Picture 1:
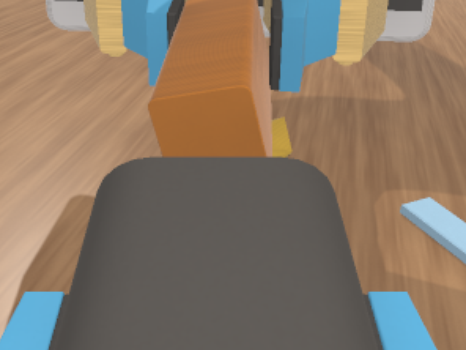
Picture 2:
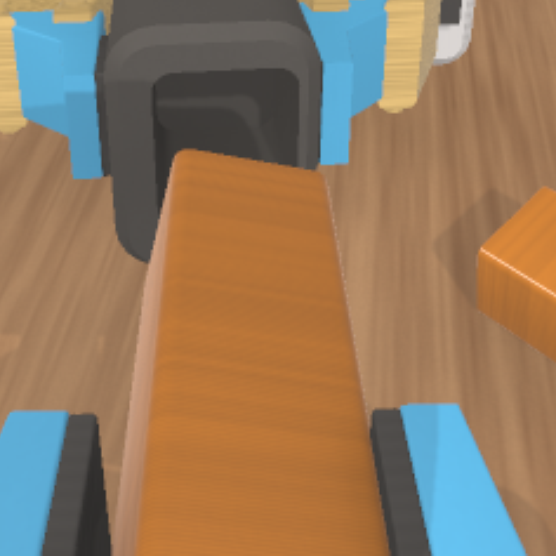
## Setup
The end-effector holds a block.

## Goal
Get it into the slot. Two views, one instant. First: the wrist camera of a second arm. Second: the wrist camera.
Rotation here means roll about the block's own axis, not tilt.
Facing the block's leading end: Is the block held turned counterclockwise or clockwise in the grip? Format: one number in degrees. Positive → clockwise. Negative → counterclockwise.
-13
